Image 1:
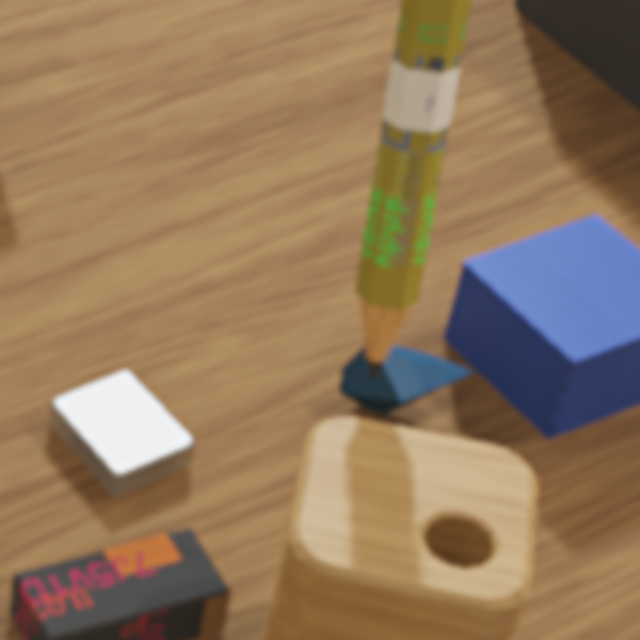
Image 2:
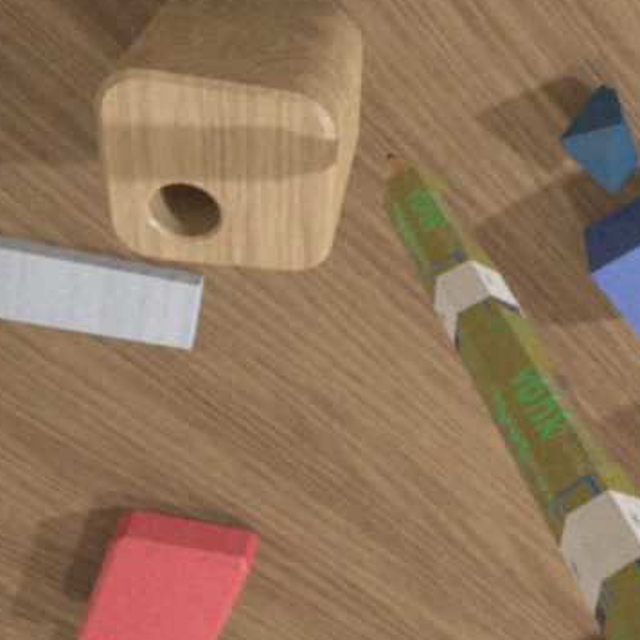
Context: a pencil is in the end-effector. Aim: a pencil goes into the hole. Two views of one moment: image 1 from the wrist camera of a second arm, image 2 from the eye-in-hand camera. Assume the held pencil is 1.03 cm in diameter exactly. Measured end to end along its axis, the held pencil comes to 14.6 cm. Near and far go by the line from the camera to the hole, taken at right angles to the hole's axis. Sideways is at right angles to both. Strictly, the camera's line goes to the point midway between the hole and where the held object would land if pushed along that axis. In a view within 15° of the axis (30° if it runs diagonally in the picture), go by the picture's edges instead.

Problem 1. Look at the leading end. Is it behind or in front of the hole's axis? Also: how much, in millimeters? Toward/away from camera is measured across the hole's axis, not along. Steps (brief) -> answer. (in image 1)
Image 1: leading end at [372, 377], hole at [459, 539]
Image 2: leading end at [389, 155], hole at [184, 212]
Let g be the gap along the axis, d the offset away from image 1's camera, and s the offset to the right in image 1
s ≈ -19.5 mm
In image 1 it looks 22.1 mm out along the axis: 0.69 g + 0.72 d + 0.03 s = 22.1
In image 2 it looks 24.3 mm across the axis (right is positive): 0.96 d + 0.28 s = 24.3
Solving: g = 0.5 mm, d = 31.0 mm
Answer: 31.0 mm behind
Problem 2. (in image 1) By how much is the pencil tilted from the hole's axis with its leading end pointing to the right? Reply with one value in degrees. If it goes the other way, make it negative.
4
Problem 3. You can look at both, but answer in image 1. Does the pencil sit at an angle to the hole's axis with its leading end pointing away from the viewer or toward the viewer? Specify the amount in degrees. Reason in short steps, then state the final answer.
If it were straight, the pencil would be seen about 47° from end-on
It's seen about 64° from end-on
Its tail end leans 64 - 47 = 17° away from the viewer, so its leading end points toward the viewer
Answer: 17 degrees toward
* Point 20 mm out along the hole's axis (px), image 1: [486, 451]
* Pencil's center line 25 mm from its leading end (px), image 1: [395, 243]
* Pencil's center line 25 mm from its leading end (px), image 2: [427, 221]
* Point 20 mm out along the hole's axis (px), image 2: [153, 273]
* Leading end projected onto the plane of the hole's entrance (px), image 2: [389, 155]
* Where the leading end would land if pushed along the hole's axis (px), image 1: [372, 378]
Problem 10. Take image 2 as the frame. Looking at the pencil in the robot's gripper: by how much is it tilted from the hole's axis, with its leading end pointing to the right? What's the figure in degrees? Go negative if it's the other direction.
-16
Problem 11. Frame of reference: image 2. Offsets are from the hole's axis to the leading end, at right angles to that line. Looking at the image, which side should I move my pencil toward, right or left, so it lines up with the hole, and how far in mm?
Left, 27.6 mm
